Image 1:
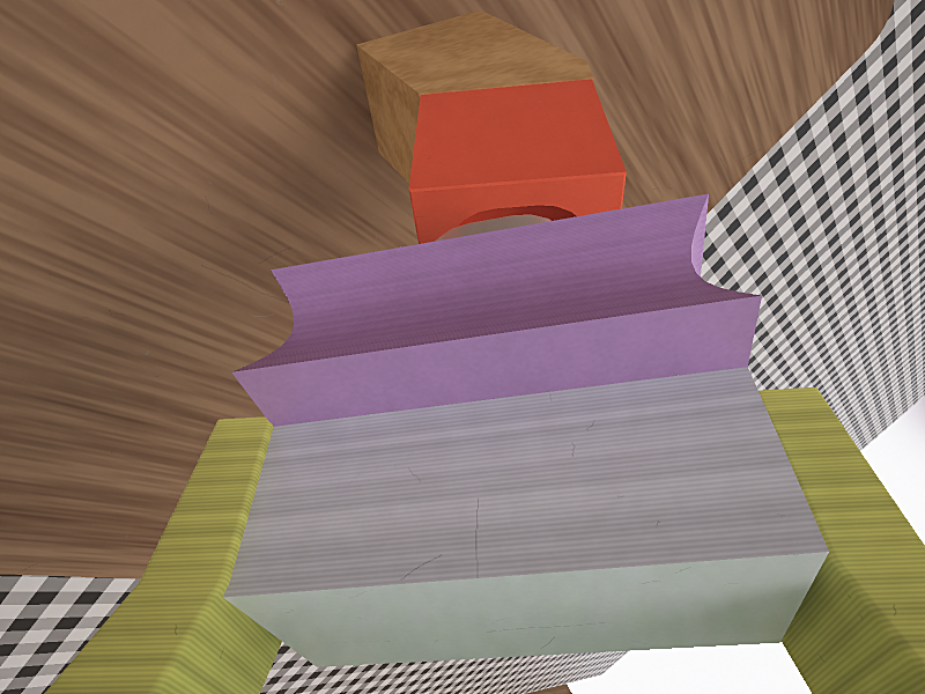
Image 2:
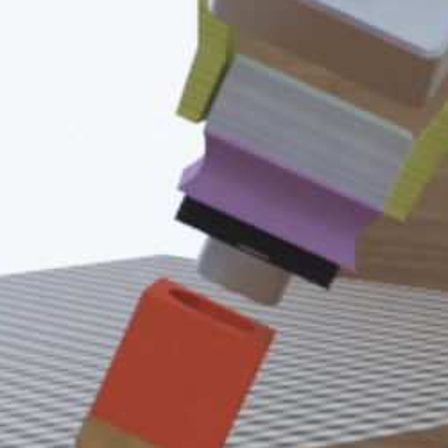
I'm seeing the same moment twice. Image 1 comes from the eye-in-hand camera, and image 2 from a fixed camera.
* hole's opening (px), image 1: [518, 252]
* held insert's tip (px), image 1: [500, 263]
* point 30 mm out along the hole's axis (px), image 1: [529, 359]
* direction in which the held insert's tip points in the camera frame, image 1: [0.01, -0.72, 0.69]
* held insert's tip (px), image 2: [235, 286]
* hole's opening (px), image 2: [211, 310]
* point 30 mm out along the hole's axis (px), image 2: [252, 222]
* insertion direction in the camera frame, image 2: [-0.40, 0.89, 0.24]
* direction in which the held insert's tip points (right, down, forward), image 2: [-0.41, 0.88, 0.24]
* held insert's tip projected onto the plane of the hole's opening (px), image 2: [220, 318]
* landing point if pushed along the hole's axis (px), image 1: [498, 229]
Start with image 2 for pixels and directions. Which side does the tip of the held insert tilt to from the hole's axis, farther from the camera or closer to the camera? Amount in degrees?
0 deg
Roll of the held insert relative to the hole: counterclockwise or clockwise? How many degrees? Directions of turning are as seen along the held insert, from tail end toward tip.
counterclockwise, 7 deg
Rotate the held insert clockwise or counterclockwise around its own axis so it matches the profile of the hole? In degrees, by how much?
clockwise, 7 deg
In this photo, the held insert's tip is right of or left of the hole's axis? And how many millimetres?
right, 3.4 mm
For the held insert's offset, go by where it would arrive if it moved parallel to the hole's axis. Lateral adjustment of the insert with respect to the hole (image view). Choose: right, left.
Left
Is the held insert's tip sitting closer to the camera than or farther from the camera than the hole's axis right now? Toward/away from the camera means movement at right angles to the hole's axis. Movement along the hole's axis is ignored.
closer
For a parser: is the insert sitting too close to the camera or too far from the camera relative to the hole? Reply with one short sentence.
It is too close to the camera.
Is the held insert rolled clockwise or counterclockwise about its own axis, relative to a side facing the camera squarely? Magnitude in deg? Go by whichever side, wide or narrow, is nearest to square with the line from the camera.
counterclockwise, 3 deg
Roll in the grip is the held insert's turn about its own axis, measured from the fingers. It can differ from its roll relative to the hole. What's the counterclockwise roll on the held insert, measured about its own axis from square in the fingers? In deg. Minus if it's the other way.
7
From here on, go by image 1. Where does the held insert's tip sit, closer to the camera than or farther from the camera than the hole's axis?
closer
